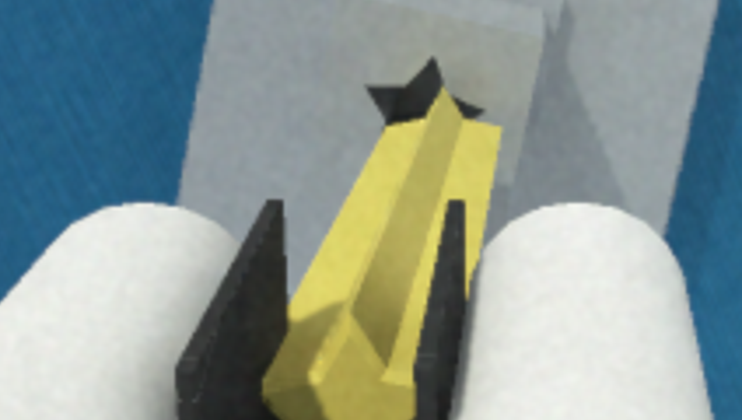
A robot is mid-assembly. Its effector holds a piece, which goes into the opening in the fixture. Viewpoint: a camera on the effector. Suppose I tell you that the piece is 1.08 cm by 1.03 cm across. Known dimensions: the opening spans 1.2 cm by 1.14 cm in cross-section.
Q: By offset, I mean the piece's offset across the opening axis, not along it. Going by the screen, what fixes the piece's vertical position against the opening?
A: Bring it higher

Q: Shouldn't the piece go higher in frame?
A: Yes

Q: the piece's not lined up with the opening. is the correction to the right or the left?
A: to the left

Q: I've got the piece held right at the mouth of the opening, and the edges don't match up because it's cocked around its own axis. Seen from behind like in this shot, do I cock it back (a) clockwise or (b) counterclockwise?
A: a

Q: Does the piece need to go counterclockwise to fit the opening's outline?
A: No
